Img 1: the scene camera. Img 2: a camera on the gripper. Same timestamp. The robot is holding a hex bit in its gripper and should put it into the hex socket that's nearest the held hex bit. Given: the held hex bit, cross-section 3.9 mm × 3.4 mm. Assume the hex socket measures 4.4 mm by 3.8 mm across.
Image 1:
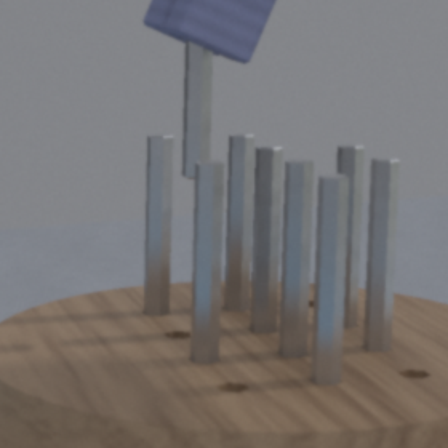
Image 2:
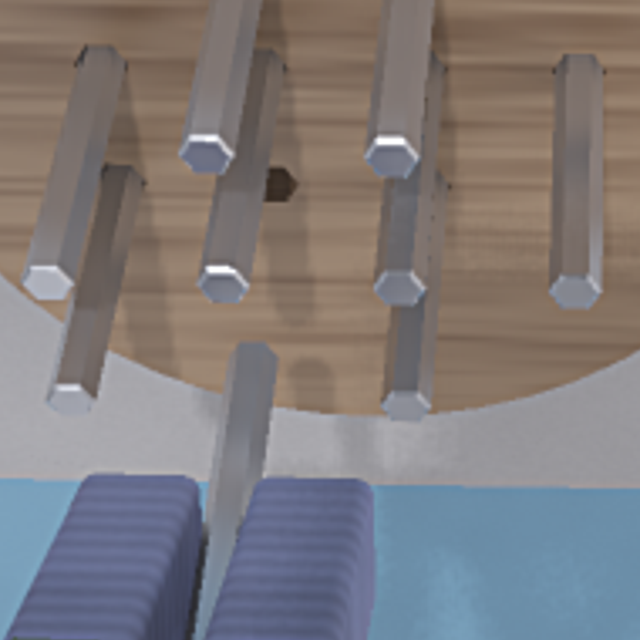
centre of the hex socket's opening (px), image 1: (179, 334)
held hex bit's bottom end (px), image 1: (195, 177)
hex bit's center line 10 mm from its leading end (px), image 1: (197, 105)
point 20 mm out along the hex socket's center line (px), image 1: (182, 193)
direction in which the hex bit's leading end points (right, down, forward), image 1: [-0.04, 0.99, 0.15]
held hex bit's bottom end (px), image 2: (254, 355)
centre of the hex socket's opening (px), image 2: (273, 184)
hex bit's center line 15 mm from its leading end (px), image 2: (233, 498)
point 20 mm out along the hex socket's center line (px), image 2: (247, 348)
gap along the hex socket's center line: 22.4 mm
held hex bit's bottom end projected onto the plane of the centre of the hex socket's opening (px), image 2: (282, 170)
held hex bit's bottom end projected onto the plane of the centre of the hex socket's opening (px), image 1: (191, 335)

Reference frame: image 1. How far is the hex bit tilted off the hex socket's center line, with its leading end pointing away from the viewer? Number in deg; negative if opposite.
0

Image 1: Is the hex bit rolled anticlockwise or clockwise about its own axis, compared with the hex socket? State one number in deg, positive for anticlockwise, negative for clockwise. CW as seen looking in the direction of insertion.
0

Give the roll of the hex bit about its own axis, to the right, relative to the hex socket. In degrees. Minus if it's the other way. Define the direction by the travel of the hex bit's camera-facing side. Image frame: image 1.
0

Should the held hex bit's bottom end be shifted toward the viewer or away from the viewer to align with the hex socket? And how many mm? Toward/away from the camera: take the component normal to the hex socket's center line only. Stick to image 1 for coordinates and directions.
0.5 mm away

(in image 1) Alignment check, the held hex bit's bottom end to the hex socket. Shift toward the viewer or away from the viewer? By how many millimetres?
0.5 mm away

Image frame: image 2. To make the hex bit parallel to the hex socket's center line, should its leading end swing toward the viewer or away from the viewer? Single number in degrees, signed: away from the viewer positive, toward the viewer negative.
0

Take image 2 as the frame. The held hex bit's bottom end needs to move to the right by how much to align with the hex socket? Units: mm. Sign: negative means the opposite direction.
-0.6

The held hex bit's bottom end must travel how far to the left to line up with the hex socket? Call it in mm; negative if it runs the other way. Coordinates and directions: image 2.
0.6
